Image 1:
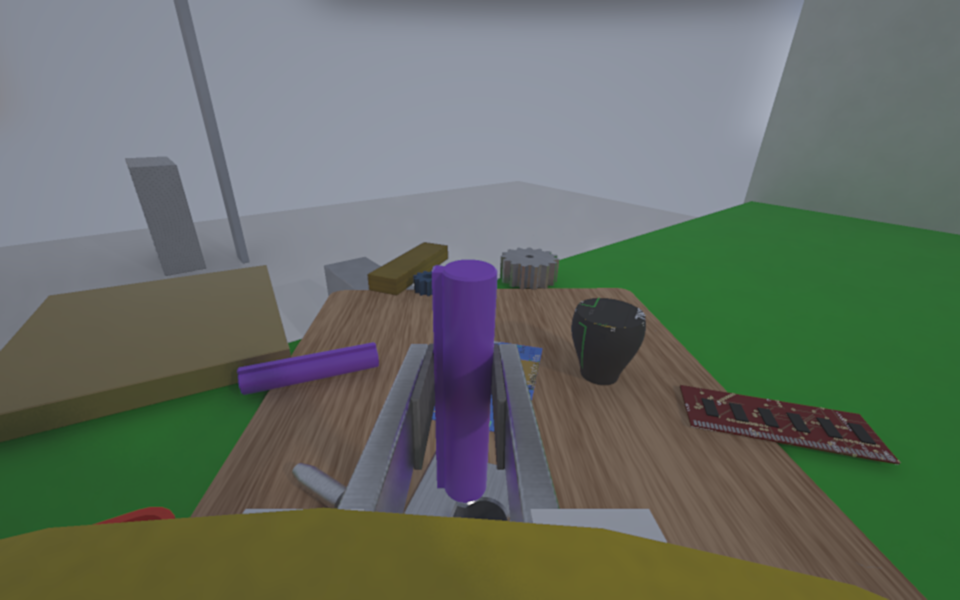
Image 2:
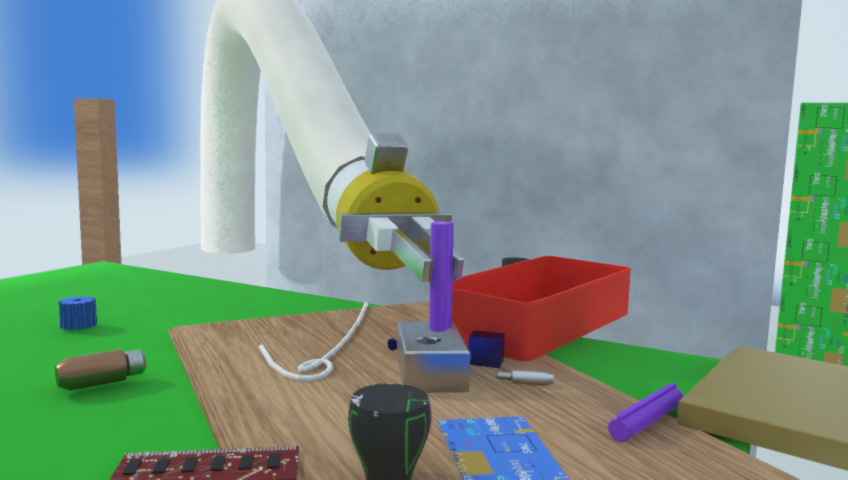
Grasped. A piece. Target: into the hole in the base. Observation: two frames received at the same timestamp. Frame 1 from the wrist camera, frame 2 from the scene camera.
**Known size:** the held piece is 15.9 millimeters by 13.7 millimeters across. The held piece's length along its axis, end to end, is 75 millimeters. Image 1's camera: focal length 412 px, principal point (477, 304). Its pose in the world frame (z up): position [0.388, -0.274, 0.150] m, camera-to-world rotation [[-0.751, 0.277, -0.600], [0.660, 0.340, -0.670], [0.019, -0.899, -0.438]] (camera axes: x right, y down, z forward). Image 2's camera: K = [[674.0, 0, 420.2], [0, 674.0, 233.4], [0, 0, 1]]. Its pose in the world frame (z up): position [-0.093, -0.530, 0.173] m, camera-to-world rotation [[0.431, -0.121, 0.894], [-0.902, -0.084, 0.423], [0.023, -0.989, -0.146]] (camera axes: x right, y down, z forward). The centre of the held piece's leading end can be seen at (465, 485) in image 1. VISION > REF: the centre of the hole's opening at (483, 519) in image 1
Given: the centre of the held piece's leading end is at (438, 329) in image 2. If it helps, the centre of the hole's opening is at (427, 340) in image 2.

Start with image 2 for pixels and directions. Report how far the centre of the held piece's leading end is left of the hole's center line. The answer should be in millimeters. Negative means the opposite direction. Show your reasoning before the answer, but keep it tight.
Tip at (438, 329), hole at (427, 340)
Gap along the axis ≈ 9.1 mm
Pushed straight in, it lands at (438, 341)
Its miss has a component of 10.9 px right
Scale that way ≈ 1.42 px/mm
Offset = 10.9 / 1.42 = 7.7 mm
Answer: -7.7
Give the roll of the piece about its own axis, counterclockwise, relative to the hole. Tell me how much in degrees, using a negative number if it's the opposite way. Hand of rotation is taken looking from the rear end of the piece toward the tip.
18
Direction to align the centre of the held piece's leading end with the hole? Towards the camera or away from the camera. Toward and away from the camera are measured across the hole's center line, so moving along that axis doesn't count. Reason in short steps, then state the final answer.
Image 2: tip at (438, 329), hole at (427, 340)
Image 1: tip at (465, 485), hole at (483, 519)
Let g be the gap along the axis, d the offset away from image 2's camera, and s the offset to the right in image 2
s ≈ 7.7 mm
In image 2 it looks 8.0 mm out along the axis: 0.95 g + 0.3 d = 8.0
In image 1 it looks 9.4 mm out along the axis: 0.59 g - 0.75 d + 0.3 s = 9.4
Solving: g = 9.1 mm, d = -2.3 mm
Answer: away
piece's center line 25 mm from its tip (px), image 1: (466, 426)
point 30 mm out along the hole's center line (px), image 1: (486, 450)
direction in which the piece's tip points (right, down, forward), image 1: [-0.03, 0.90, 0.44]
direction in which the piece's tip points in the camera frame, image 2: [-0.01, 0.99, 0.15]
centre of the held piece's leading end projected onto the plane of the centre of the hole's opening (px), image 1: (465, 505)
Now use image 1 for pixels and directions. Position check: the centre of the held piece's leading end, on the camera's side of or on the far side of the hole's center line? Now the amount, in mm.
5.2 mm to the far side
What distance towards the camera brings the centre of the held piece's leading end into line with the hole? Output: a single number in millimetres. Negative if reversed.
5.2
